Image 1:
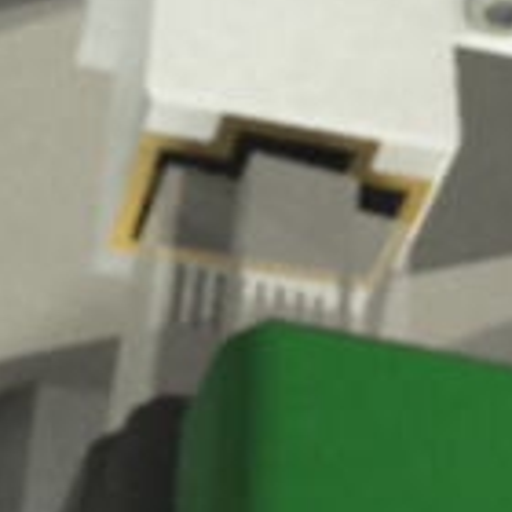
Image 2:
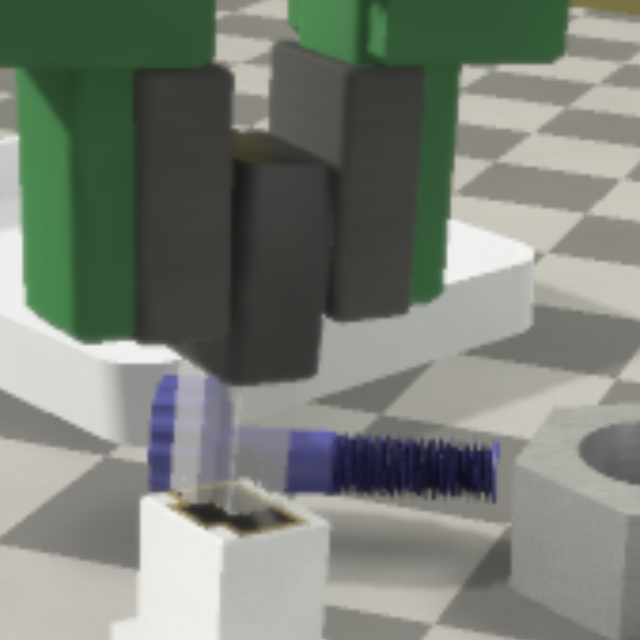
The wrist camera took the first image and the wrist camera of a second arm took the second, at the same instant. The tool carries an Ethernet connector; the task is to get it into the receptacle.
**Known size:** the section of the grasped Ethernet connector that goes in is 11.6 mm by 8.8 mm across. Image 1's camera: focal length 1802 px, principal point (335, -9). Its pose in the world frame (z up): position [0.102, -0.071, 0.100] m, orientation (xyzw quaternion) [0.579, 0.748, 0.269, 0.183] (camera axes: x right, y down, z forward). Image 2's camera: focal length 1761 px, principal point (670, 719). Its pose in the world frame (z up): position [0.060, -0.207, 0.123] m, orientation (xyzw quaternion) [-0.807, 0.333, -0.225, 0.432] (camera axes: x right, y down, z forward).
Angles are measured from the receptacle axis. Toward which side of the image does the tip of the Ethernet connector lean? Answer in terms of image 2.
Left
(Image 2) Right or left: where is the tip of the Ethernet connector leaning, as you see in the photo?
left
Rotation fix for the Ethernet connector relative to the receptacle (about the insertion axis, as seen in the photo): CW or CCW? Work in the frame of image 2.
CCW
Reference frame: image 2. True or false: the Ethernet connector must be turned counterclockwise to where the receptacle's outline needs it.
True
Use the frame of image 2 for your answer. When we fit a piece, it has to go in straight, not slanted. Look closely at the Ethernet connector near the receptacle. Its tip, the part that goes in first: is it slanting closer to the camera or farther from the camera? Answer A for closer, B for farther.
B
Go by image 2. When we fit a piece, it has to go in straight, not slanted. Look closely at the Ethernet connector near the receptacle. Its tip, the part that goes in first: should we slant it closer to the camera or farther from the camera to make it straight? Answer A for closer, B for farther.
A
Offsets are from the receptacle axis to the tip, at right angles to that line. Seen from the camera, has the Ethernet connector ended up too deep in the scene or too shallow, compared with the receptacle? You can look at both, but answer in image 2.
Too shallow
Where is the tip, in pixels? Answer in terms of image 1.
(271, 232)
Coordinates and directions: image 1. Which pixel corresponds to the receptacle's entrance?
(268, 214)
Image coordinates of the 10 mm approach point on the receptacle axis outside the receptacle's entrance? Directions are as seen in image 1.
(263, 390)
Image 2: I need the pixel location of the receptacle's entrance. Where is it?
(236, 508)
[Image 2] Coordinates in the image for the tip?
(226, 491)
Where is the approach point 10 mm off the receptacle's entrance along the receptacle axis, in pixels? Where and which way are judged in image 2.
(241, 421)
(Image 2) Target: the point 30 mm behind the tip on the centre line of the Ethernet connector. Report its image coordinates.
(251, 218)
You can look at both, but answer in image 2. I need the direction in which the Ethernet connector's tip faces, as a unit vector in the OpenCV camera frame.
[-0.20, 0.86, 0.47]
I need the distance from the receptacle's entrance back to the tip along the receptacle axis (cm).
0.23 cm
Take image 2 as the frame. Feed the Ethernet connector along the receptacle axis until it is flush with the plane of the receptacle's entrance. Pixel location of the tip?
(226, 510)
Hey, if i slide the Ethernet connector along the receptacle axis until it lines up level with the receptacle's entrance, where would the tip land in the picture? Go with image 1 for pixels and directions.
(272, 195)
